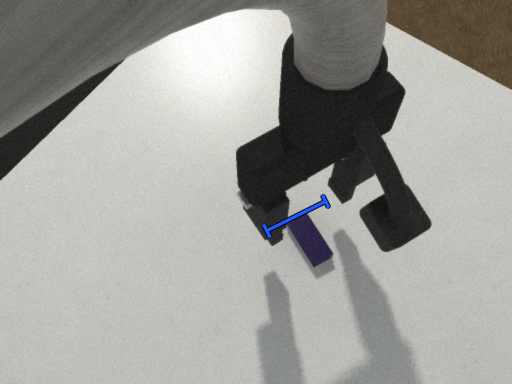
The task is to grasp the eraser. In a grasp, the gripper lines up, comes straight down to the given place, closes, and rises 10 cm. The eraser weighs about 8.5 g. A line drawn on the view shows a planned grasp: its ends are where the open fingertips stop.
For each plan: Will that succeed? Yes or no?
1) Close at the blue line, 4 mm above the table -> Yes
